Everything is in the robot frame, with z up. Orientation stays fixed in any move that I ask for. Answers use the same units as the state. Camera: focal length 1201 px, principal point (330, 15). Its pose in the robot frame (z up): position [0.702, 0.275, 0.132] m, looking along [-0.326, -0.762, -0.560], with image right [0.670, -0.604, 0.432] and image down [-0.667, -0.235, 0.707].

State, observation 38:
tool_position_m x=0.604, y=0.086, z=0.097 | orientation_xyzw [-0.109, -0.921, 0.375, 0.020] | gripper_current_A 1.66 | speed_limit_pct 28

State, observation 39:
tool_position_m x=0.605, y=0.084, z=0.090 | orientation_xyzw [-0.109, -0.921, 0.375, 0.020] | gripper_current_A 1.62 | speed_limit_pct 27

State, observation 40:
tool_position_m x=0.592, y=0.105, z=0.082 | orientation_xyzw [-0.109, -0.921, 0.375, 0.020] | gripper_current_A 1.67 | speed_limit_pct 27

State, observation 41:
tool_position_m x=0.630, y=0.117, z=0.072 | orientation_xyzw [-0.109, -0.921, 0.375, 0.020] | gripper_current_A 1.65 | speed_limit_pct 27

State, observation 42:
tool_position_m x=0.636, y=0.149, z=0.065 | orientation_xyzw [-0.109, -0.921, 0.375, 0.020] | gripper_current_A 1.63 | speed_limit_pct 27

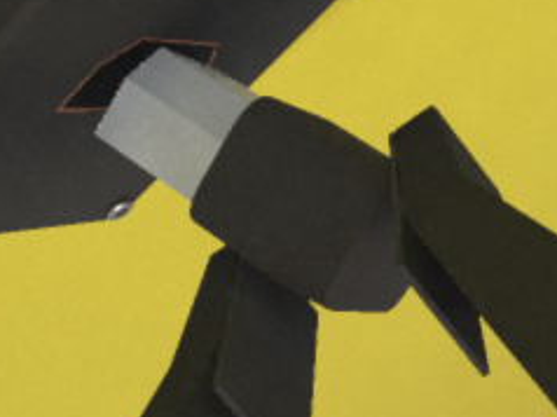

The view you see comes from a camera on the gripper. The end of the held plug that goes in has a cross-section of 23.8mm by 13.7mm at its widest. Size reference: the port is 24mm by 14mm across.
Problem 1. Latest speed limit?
27%
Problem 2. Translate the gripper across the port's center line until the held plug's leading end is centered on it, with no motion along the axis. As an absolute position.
x=0.636, y=0.149, z=0.065
